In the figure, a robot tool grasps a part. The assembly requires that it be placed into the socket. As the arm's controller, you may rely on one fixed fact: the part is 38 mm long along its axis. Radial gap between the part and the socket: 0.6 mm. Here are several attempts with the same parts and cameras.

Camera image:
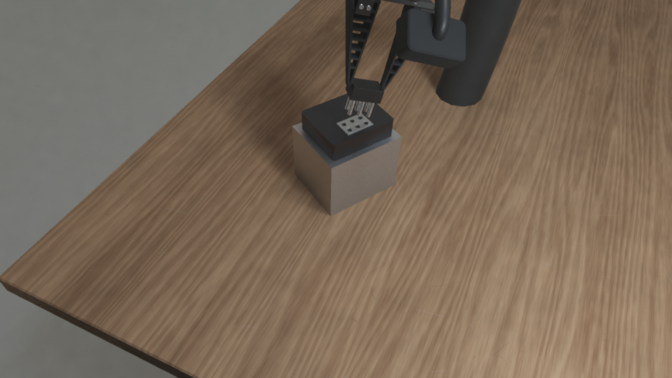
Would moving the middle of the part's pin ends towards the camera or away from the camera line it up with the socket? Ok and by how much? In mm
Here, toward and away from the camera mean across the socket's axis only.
2 mm towards
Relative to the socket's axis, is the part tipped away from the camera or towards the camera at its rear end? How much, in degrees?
10.7° away
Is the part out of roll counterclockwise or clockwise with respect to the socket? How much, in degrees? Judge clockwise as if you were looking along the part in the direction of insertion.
21.5° clockwise
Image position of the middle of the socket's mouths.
(354, 123)
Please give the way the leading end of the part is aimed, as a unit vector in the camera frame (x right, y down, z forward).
[-0.26, 0.77, 0.58]

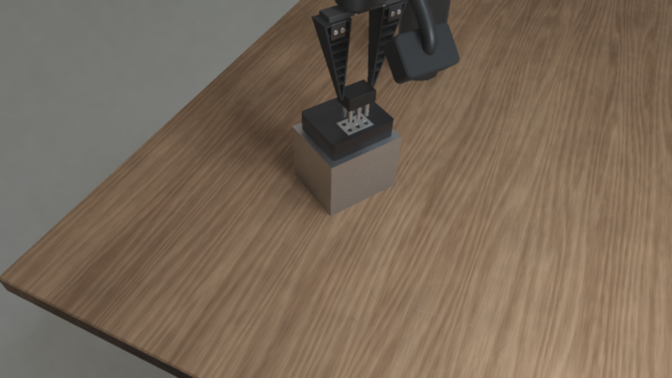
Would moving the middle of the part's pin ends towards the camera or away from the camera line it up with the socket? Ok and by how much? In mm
0 mm
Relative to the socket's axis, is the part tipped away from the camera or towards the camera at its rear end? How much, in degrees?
0.0°
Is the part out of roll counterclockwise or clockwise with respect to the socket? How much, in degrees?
0.0°
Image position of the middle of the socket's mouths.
(354, 123)
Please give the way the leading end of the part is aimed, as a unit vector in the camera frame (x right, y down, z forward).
[-0.02, 0.69, 0.73]

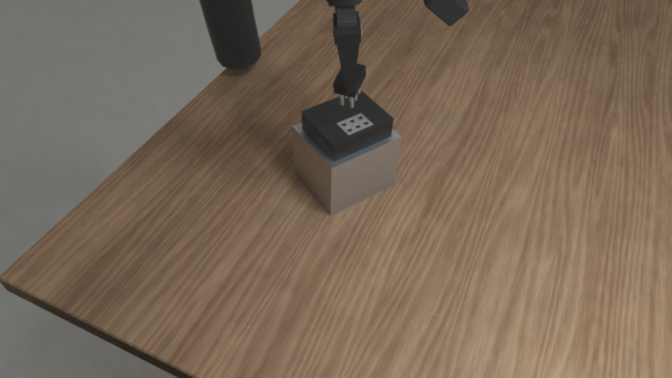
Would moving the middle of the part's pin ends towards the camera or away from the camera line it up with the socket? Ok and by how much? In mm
7 mm towards
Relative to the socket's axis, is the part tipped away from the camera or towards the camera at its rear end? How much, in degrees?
9.1° towards
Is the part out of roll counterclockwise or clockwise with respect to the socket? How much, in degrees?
34.4° counterclockwise
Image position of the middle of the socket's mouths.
(354, 123)
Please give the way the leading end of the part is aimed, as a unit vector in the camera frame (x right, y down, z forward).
[0.05, 0.56, 0.82]

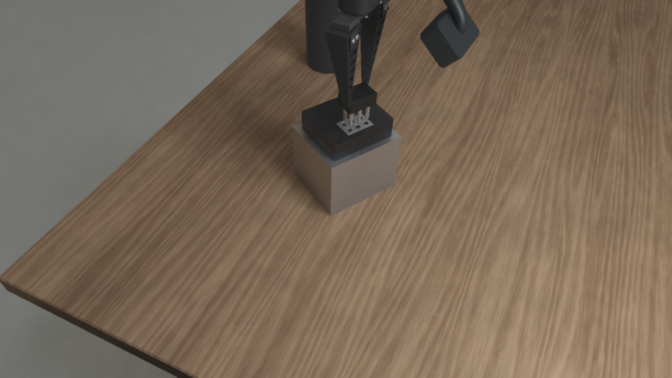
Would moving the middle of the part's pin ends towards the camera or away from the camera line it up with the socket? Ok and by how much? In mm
3 mm away
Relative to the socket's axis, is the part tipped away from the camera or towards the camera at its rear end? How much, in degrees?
1.2° towards
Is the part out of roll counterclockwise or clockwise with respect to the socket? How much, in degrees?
0.7° counterclockwise
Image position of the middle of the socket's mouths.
(354, 123)
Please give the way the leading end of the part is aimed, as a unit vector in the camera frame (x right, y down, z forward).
[-0.03, 0.67, 0.74]

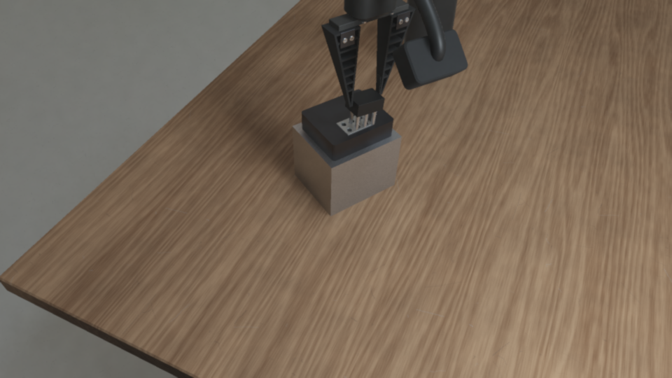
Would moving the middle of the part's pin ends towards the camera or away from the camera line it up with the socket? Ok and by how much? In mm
1 mm away
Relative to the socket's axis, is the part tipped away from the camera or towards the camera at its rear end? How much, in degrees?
4.6° away
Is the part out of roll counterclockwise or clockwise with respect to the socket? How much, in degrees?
0.9° clockwise
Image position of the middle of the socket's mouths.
(354, 123)
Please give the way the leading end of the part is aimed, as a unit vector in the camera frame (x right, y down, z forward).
[-0.09, 0.74, 0.67]

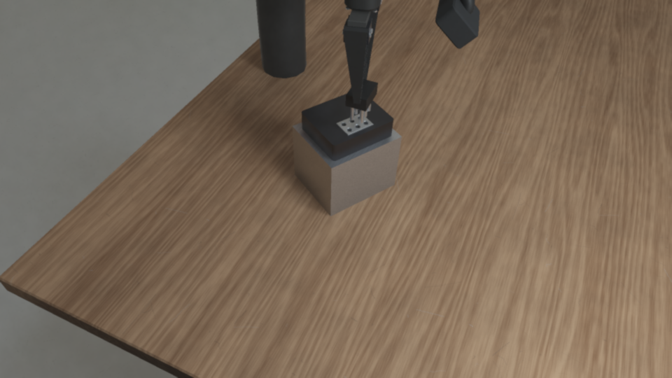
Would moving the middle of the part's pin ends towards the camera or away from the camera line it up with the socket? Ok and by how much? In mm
4 mm towards
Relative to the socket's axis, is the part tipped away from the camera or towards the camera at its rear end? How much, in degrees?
0.0°
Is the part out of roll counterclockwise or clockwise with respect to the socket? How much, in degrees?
33.1° counterclockwise
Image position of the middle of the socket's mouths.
(354, 123)
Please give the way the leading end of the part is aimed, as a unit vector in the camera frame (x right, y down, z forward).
[-0.02, 0.69, 0.73]

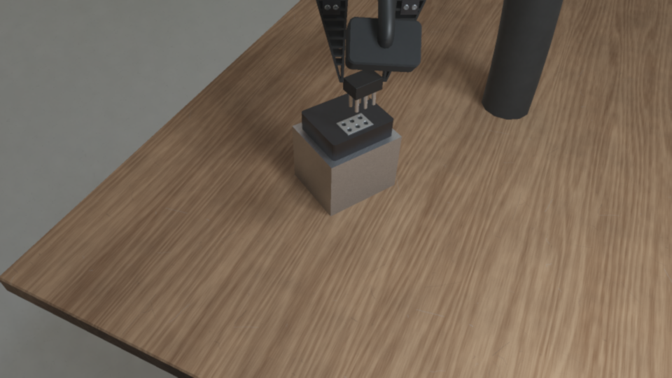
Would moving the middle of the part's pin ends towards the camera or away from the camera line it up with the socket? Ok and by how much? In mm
1 mm away
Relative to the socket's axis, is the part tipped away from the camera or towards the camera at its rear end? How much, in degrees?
0.0°
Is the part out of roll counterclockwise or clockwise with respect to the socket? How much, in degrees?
0.6° counterclockwise
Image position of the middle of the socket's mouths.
(354, 123)
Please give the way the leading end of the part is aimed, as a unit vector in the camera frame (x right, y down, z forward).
[0.00, 0.69, 0.73]
